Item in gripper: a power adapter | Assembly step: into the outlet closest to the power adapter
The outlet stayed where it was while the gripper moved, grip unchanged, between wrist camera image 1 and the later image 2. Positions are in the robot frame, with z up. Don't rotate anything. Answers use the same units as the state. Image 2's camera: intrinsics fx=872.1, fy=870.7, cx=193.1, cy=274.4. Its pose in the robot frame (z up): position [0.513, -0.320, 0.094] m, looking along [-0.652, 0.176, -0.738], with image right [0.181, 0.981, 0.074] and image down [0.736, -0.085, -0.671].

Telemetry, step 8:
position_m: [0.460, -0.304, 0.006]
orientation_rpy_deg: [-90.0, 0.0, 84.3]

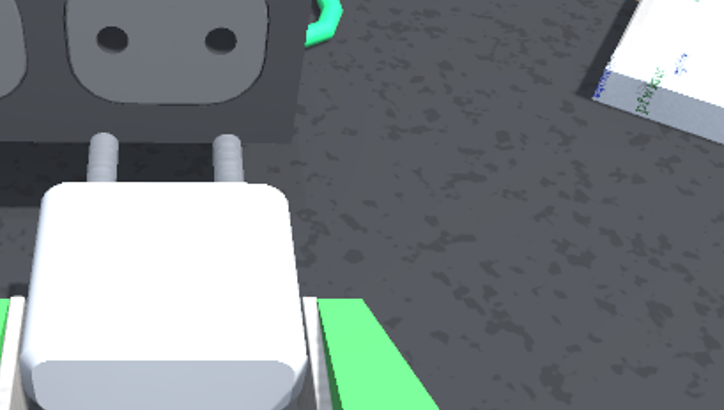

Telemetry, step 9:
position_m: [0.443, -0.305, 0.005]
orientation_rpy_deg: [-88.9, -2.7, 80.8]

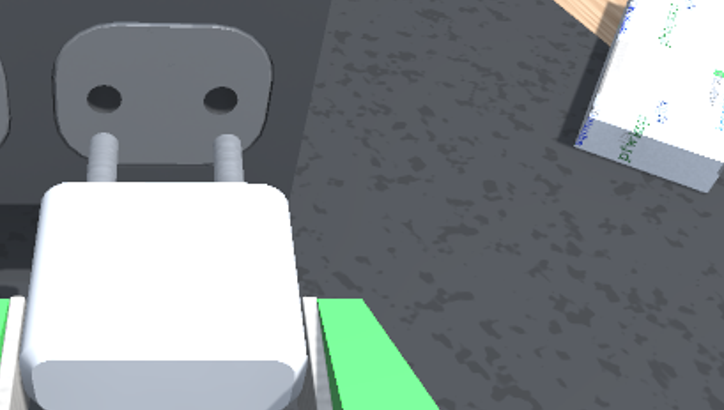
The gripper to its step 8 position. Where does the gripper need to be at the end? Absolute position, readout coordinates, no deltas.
[0.460, -0.304, 0.006]

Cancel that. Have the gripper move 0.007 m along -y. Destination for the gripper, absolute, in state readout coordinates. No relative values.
[0.443, -0.312, 0.005]

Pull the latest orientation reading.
[-88.9, -2.7, 80.8]
